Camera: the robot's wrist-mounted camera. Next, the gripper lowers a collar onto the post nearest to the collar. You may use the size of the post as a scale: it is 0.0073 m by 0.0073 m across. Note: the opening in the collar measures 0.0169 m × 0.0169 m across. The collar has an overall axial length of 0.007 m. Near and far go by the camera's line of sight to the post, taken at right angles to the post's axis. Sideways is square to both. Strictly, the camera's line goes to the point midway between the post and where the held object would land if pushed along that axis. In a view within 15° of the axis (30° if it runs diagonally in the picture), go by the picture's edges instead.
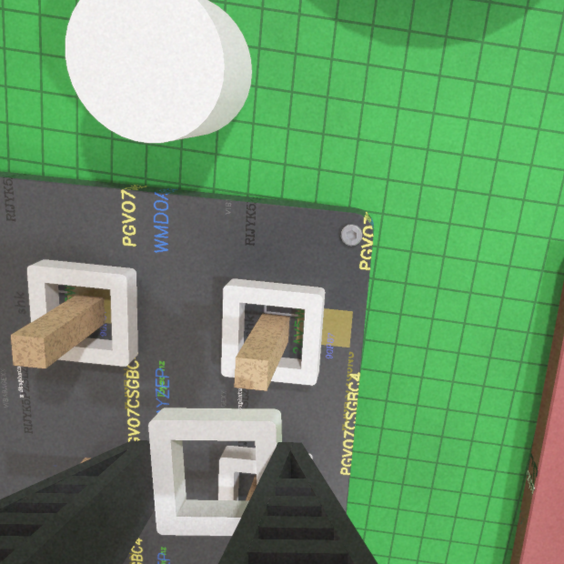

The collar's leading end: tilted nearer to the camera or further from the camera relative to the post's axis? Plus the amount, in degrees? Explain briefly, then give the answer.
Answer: Leading end at (223, 464)
10 mm back along its center line: (210, 487)
If it were straight, that would be at (210, 491)
The difference has a component of 3.8 px nearer to the camera
At about 4.33 px/mm, that's 3.8 / 4.33 = 0.9 mm
Its rear end leans asin(0.9 / 10) = 5° that way, so its leading end points further from the camera
Final answer: 5 degrees further
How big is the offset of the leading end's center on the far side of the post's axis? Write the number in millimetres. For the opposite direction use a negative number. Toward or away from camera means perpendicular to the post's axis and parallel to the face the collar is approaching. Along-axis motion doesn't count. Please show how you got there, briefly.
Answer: Leading end at (223, 464), post at (251, 374)
Gap along the axis ≈ 13.1 mm
Pushed straight on, it lands at (237, 433)
Its miss has a component of 59.7 px further from the camera
Scale that way ≈ 3.93 px/mm
Offset = 59.7 / 3.93 = 15.2 mm
Final answer: 15.2
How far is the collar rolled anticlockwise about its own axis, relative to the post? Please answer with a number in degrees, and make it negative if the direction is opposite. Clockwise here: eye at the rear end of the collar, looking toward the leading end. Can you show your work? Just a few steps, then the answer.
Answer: Across its leading end, its midline runs from (164, 463) to (282, 464)
Matched to the post, that would run from (163, 458) to (282, 470)
So it's rolled about 5° anticlockwise
Final answer: 5
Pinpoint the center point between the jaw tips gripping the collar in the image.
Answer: (217, 472)
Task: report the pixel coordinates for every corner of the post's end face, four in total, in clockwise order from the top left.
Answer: (235, 357), (268, 360), (266, 390), (234, 387)
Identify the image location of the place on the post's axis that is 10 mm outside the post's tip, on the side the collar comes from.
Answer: (241, 393)
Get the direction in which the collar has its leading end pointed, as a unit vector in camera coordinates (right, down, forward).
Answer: [0.02, -0.22, 0.97]
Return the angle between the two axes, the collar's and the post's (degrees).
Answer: 5
